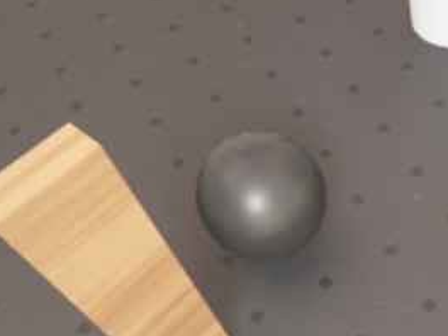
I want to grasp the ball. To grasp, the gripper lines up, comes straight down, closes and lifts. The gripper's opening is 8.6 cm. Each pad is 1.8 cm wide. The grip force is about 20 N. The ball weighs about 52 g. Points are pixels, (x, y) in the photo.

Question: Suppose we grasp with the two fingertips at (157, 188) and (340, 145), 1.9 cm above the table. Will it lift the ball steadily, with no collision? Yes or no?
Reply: No
